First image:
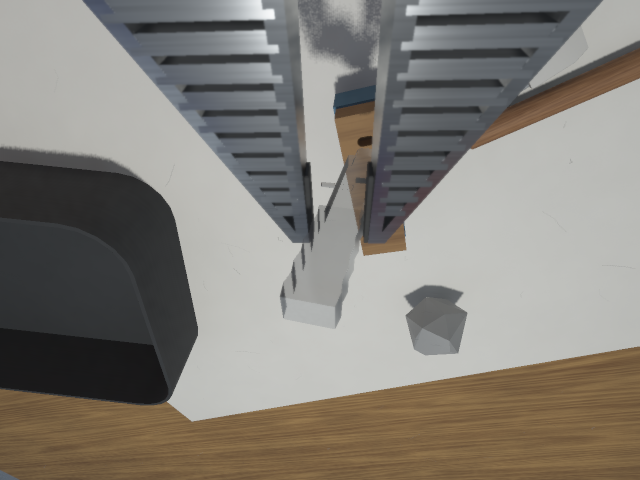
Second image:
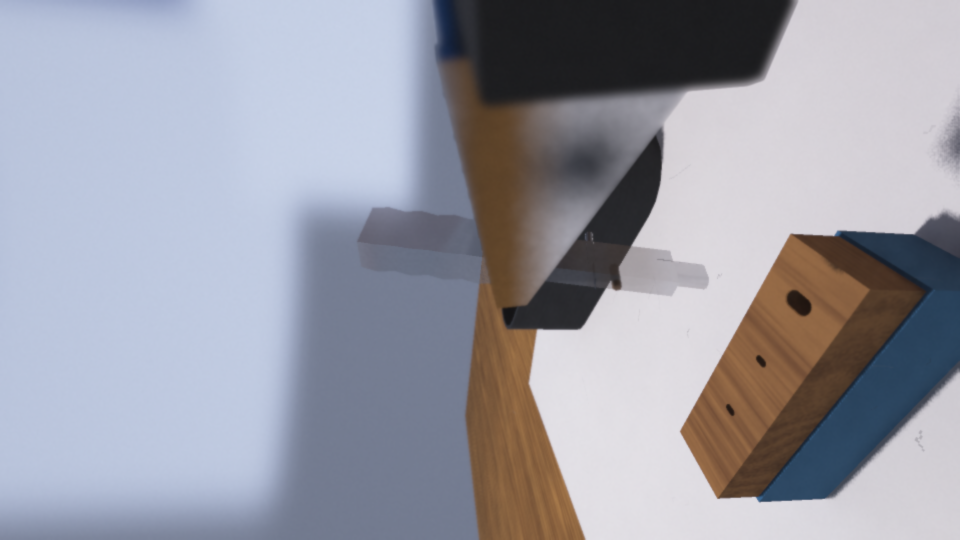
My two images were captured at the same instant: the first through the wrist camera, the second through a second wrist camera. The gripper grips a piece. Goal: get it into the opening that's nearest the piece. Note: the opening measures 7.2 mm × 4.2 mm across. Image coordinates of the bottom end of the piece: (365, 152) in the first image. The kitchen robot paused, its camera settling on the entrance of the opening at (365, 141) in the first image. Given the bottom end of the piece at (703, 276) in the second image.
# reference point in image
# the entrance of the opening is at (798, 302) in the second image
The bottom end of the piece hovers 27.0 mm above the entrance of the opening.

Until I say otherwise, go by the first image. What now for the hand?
Tilt the piece's back end 10.8° right and 2.4° to the near side, pivoting on its tip. Roll it 12.1° counterclockwise, as seen from its back end. Move the piece 6.5 mm to the far side. Then guide it straight in.

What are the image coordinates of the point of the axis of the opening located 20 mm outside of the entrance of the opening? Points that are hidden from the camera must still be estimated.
(367, 161)

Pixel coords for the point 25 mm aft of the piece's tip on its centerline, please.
(352, 189)

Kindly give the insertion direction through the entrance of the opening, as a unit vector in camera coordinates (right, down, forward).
[0.08, -0.60, 0.80]

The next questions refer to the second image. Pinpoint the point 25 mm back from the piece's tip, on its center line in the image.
(587, 263)

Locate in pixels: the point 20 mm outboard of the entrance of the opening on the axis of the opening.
(719, 300)

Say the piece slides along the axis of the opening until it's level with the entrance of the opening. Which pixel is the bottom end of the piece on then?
(813, 280)

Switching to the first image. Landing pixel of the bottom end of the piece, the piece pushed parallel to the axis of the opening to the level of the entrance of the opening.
(364, 126)

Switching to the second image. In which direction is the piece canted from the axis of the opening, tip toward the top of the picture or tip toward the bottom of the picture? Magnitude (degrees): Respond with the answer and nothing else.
Down, 5.3°

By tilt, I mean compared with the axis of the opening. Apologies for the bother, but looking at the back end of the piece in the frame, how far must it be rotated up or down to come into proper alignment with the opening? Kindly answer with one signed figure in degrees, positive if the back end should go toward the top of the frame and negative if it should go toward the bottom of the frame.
-5.3°
